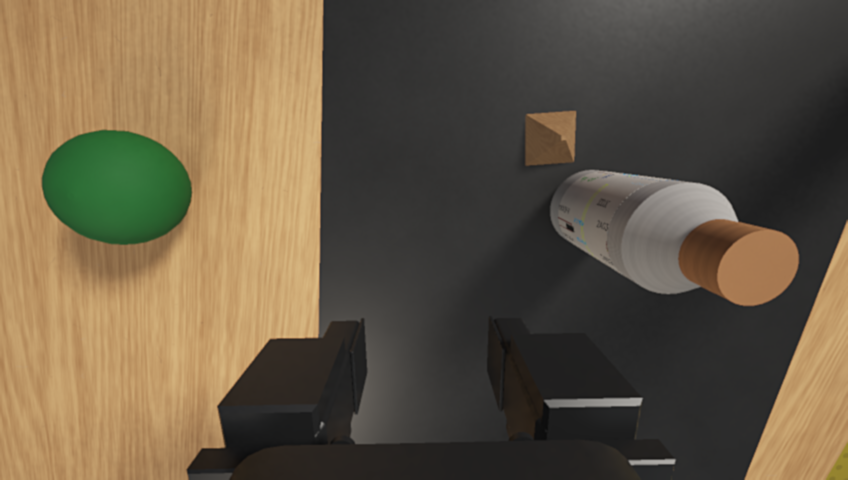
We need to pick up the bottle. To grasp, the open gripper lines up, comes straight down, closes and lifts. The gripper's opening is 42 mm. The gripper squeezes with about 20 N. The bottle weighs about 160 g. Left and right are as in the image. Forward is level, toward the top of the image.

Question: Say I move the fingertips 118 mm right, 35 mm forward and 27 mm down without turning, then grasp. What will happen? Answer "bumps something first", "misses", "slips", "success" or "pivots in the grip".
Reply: success

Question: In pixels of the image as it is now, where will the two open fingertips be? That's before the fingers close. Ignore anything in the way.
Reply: [668, 228] and [773, 226]

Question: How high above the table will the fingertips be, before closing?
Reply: 110 mm

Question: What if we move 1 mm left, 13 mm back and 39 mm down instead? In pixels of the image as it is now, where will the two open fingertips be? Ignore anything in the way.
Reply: [376, 325] and [467, 324]

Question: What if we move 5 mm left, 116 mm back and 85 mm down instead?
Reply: [384, 433] and [447, 432]
